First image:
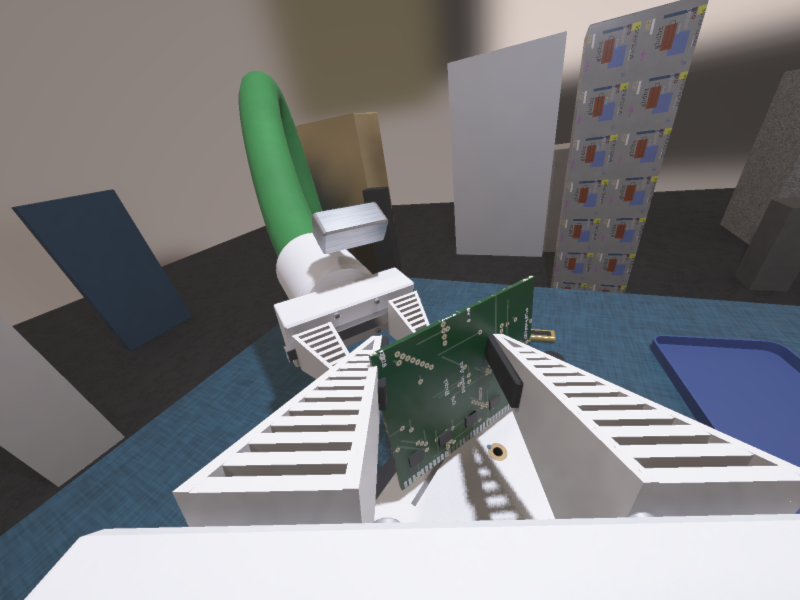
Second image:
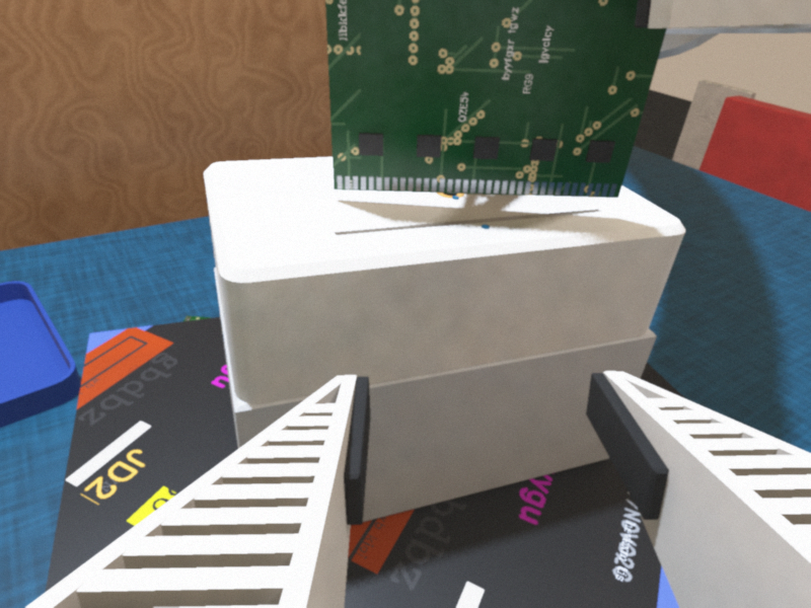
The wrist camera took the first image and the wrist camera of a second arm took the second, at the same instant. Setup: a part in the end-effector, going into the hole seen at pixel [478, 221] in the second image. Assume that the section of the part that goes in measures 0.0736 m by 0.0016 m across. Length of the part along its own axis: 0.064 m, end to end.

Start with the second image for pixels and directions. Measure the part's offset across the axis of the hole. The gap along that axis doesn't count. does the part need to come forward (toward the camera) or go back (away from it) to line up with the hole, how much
forward, 7 mm
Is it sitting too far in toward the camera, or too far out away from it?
Too far out away from it
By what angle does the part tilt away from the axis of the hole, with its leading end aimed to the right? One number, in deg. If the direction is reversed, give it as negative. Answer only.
2
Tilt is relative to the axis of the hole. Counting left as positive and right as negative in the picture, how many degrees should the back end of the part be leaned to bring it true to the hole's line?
-2°
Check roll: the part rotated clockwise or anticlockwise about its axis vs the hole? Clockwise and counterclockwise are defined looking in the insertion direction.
Clockwise
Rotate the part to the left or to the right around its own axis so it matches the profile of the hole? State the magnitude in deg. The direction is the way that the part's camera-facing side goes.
Right, 19°
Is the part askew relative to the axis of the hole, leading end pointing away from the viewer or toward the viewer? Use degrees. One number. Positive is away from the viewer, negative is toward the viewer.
4
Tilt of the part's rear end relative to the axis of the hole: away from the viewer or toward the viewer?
Toward
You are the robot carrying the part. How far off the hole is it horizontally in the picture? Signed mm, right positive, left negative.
-2 mm
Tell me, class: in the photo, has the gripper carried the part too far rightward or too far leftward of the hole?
It has carried it too far leftward.
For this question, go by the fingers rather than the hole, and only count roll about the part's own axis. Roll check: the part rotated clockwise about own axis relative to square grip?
No
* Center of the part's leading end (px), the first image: (471, 436)
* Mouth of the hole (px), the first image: (459, 431)
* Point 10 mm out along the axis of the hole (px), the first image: (458, 417)
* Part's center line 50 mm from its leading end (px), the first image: (466, 342)
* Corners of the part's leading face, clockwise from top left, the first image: (403, 485), (521, 395), (524, 397), (405, 488)
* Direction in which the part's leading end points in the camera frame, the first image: [0.15, 0.89, 0.43]
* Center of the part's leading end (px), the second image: (476, 193)
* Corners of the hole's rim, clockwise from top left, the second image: (338, 231), (595, 208), (599, 212), (340, 235)
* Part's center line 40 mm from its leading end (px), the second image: (497, 23)
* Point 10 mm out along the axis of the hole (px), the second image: (484, 183)
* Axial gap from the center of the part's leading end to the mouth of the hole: 4 mm
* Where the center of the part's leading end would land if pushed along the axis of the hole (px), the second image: (474, 208)
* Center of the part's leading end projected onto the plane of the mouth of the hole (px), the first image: (471, 442)
